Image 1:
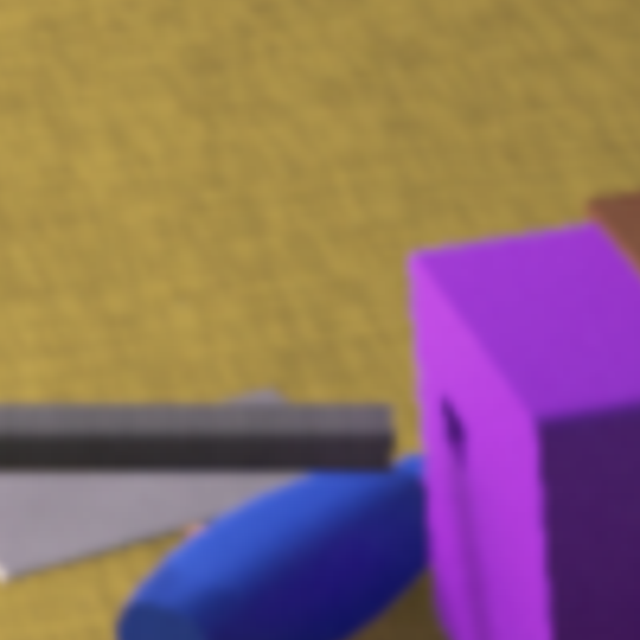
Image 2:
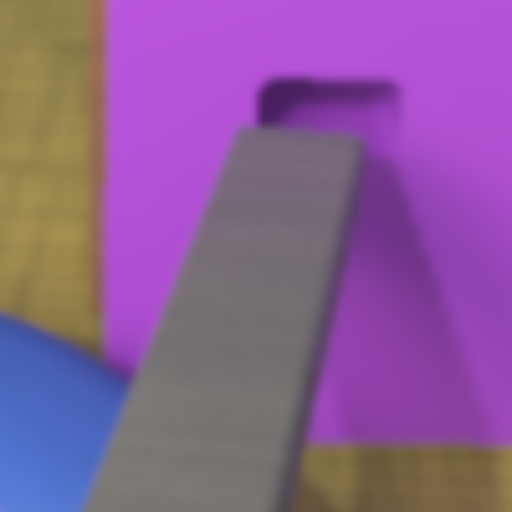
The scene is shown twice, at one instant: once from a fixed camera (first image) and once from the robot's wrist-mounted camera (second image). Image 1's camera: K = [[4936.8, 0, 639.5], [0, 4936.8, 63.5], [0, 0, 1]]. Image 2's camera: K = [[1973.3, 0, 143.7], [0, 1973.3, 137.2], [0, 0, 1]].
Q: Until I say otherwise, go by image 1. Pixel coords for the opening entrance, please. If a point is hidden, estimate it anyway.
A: (455, 433)
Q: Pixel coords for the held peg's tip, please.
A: (393, 437)
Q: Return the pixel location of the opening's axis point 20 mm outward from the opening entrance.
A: (308, 458)
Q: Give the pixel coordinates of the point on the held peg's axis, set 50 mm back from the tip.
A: (14, 437)
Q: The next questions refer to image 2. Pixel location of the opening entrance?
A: (328, 116)
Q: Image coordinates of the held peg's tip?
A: (298, 163)
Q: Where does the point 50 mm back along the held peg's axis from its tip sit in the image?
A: (202, 470)
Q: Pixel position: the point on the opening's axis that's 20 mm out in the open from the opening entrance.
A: (349, 232)
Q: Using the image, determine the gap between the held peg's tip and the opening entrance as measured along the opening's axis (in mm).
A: 7.8 mm
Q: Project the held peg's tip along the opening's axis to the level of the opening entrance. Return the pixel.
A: (292, 121)
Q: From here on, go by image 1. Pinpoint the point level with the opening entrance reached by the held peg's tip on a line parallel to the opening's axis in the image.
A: (449, 428)
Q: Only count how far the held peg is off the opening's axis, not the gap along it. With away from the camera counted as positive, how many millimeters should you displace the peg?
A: -3.1 mm
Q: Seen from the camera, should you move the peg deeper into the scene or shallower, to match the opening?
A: Shallower
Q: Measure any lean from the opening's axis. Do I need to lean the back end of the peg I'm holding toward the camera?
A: Yes.
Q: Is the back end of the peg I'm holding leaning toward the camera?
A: No.
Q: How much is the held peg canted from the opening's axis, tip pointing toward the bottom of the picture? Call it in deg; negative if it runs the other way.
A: 10
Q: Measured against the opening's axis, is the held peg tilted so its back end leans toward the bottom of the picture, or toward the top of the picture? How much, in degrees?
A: Up, 10°
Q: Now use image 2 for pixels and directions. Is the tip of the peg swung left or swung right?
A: It's swung right.
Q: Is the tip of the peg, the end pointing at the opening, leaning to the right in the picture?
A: Yes
